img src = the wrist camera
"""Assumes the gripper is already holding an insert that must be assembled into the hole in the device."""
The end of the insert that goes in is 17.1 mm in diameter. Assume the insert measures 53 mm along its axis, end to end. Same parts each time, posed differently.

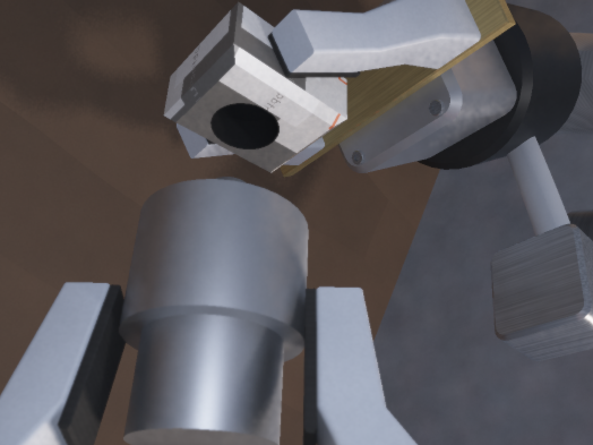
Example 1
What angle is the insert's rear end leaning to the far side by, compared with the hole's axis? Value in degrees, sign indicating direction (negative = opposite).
0

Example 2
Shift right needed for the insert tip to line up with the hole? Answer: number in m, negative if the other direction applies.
0.0023
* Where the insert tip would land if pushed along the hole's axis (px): (239, 88)
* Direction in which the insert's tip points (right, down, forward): [0.03, -0.89, 0.45]
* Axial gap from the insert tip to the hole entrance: 0.0284 m

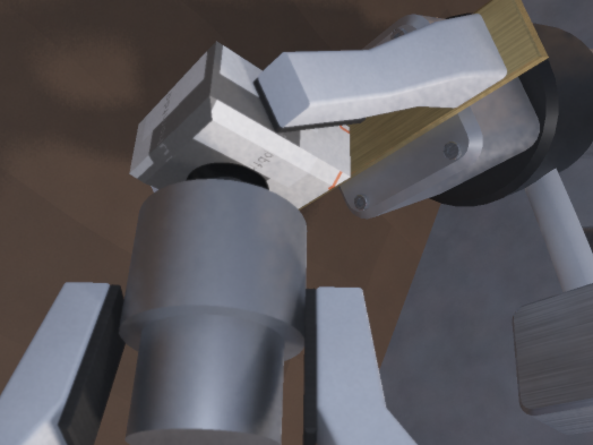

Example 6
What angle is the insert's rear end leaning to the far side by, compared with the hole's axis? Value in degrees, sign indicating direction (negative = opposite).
0

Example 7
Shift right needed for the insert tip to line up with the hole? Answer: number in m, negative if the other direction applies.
0.0000
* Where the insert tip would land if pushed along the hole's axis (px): (227, 187)
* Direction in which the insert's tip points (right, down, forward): [0.01, -0.89, 0.45]
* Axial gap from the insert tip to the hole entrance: 0.0002 m

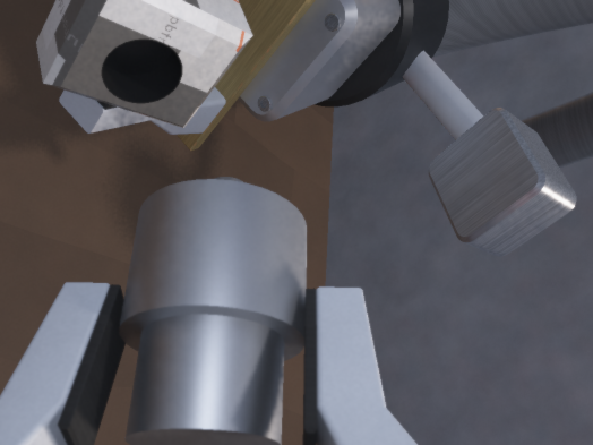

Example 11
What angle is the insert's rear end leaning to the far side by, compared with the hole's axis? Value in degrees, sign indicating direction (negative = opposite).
1

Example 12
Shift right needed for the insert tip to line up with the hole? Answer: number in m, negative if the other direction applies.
-0.0101
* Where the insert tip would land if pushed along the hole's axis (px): (194, 89)
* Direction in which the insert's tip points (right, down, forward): [0.01, -0.89, 0.45]
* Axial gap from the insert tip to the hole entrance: 0.0302 m

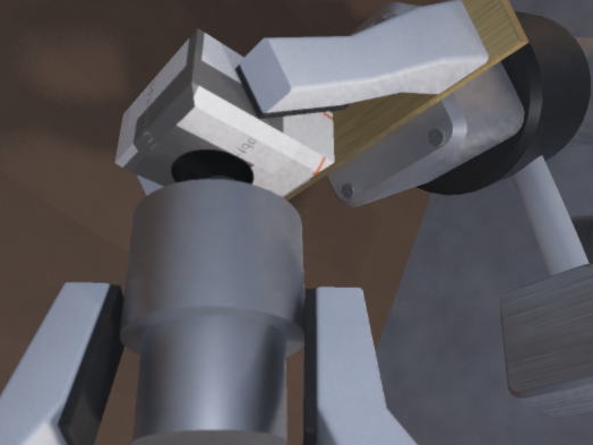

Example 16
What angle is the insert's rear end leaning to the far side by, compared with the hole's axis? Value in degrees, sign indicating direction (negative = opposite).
0

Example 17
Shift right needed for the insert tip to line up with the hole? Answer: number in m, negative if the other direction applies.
-0.0018
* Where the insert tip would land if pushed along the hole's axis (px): (221, 175)
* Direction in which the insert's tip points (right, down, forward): [-0.04, -0.90, 0.44]
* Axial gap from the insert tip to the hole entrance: 0.0031 m

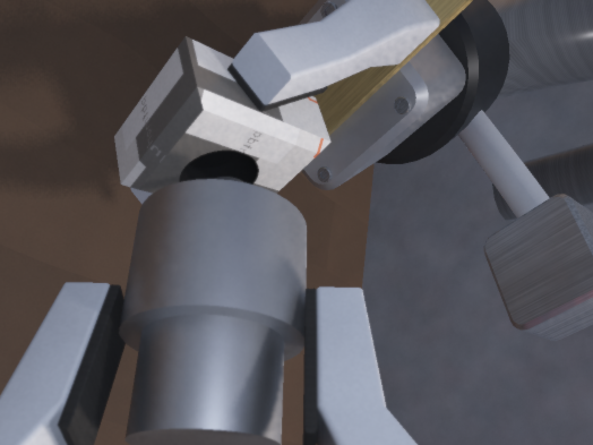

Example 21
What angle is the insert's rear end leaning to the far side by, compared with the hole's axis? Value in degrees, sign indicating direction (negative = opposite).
0

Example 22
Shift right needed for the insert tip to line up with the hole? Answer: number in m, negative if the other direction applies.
-0.0011
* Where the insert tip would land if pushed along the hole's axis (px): (223, 169)
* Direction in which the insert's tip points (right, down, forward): [0.01, -0.89, 0.45]
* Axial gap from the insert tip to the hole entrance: 0.0051 m

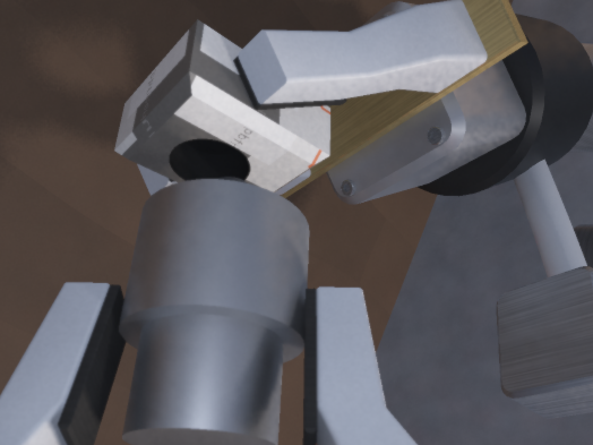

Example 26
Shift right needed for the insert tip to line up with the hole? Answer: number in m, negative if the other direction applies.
-0.0050
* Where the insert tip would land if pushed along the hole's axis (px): (233, 165)
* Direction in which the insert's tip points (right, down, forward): [0.04, -0.89, 0.45]
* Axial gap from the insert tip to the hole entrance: 0.0061 m

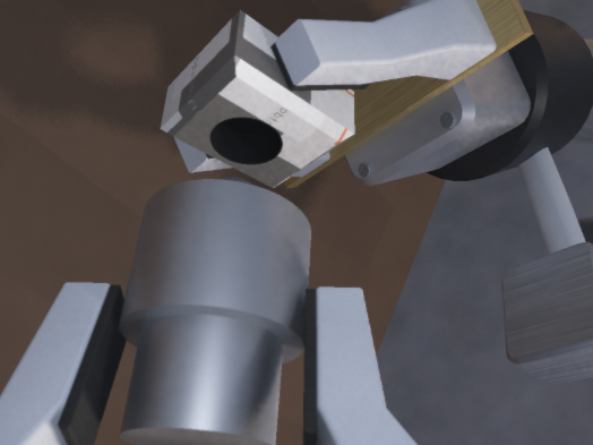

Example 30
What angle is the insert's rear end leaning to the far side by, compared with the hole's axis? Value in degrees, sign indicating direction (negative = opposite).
0

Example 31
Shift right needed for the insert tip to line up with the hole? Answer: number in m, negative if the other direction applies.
0.0017
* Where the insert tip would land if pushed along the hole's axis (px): (241, 116)
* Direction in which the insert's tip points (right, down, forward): [0.06, -0.89, 0.45]
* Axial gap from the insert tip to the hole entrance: 0.0197 m

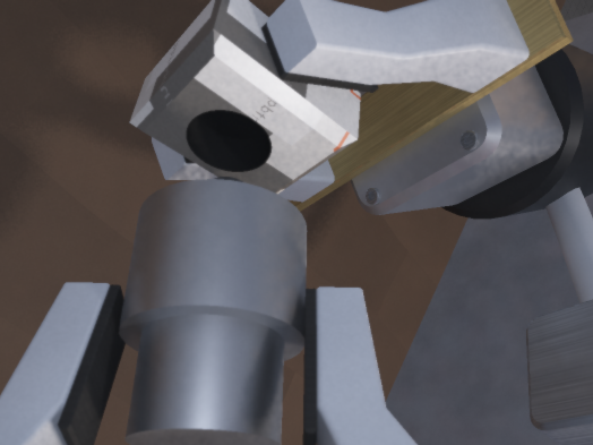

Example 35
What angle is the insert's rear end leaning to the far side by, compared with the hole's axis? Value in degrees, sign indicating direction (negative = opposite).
4

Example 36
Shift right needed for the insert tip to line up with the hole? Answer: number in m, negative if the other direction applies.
-0.0017
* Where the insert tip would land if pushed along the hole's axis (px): (231, 171)
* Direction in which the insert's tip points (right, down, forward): [0.01, -0.89, 0.45]
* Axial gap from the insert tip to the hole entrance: 0.0047 m
